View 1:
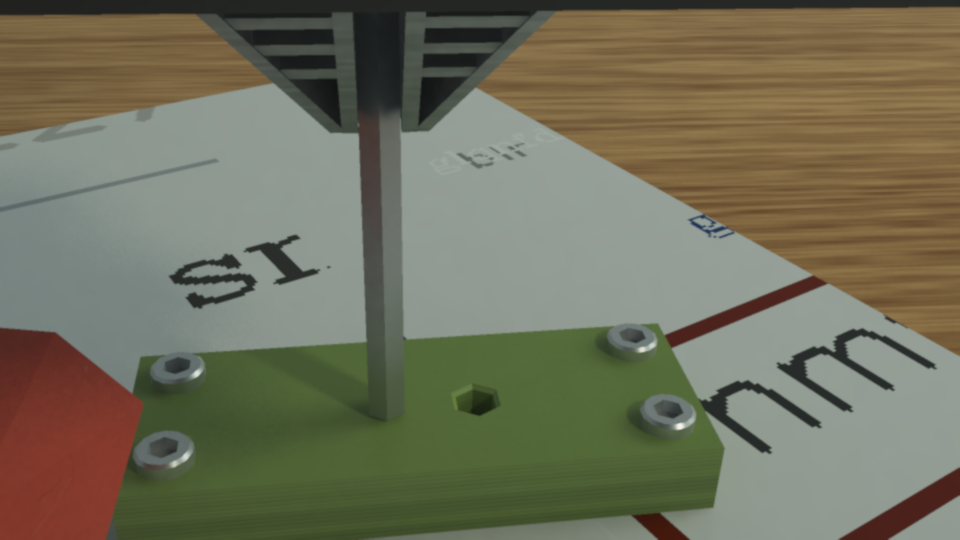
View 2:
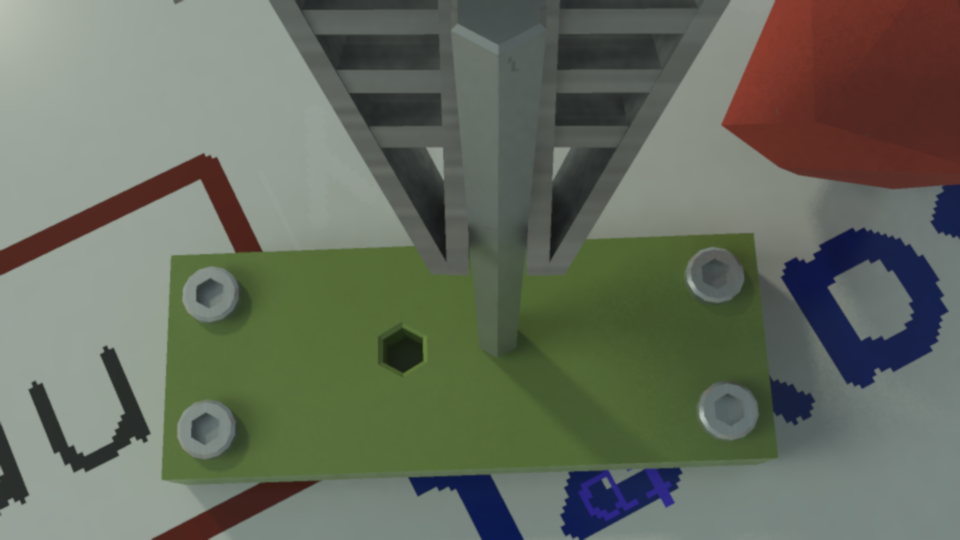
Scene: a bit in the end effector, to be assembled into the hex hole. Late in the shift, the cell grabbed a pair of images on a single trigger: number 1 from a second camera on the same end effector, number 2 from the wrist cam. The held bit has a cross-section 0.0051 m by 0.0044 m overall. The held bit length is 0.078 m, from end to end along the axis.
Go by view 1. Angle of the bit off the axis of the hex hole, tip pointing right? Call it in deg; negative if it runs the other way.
0
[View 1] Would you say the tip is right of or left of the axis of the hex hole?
Left
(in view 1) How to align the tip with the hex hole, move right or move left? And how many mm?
Right, 11.1 mm
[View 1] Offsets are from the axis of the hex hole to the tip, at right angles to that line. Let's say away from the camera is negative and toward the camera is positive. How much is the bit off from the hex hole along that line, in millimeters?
+2.2 mm
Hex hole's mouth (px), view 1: (475, 399)
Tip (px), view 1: (386, 409)
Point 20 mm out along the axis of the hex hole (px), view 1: (479, 262)
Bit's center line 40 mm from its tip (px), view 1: (378, 106)
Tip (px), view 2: (497, 337)
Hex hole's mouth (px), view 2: (402, 349)
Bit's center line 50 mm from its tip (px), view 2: (498, 200)
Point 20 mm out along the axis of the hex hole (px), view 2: (385, 312)
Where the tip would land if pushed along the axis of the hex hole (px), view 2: (497, 337)
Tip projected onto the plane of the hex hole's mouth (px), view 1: (386, 410)
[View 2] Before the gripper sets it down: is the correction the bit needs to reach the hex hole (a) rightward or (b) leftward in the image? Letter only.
b
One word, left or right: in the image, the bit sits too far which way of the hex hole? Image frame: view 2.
right
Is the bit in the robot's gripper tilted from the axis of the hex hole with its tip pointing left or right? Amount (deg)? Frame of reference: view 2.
0°
